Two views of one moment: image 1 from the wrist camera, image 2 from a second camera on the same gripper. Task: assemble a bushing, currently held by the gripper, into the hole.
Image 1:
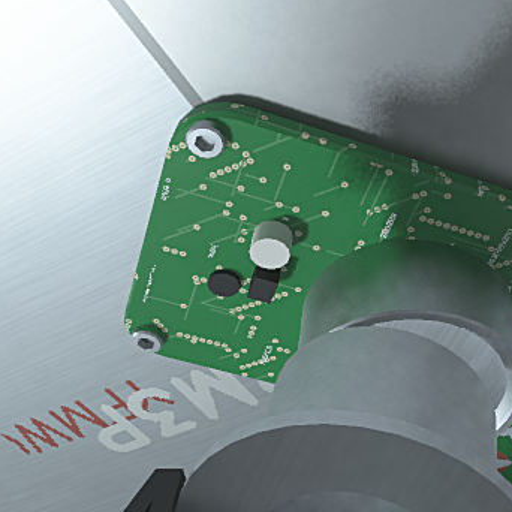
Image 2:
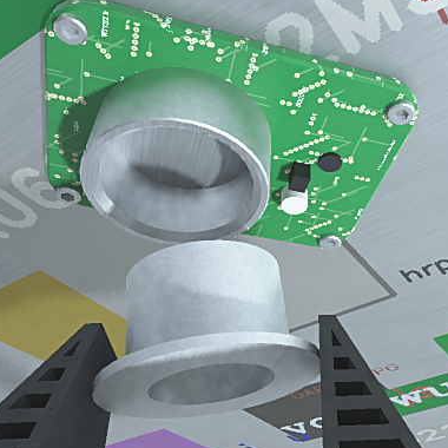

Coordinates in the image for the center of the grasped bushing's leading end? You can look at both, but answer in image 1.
x=382, y=417
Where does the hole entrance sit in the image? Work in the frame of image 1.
x=411, y=394
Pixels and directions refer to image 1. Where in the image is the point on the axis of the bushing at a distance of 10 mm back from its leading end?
x=372, y=474
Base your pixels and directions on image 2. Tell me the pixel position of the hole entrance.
x=176, y=190
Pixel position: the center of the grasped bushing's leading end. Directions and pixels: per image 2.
x=204, y=278
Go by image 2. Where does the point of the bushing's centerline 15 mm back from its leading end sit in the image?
x=209, y=344
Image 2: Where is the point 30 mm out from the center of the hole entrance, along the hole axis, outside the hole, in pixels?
x=154, y=311
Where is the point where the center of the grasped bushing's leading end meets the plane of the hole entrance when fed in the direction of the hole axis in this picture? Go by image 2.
x=210, y=228
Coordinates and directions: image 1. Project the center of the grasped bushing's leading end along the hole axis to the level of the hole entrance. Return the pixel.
x=382, y=341
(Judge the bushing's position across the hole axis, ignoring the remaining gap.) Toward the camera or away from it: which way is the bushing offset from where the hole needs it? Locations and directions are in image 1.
Toward
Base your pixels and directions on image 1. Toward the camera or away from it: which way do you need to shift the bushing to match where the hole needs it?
Away
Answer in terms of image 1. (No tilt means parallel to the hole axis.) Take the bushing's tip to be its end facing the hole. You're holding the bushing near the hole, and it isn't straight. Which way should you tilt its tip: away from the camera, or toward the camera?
toward
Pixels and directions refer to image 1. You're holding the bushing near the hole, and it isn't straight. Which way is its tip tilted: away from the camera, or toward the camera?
away
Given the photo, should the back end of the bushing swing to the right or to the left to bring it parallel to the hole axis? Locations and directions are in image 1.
right
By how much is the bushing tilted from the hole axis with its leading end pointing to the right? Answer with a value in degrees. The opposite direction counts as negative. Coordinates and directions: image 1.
+8
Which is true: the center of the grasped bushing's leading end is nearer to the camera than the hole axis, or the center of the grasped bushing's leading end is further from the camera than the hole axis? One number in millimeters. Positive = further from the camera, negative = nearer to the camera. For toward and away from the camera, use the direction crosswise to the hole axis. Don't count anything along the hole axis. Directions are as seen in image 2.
+11.1
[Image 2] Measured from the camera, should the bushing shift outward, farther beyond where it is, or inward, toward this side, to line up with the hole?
Inward
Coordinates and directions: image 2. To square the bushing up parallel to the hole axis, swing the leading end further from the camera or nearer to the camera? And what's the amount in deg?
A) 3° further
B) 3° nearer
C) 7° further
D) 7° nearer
C
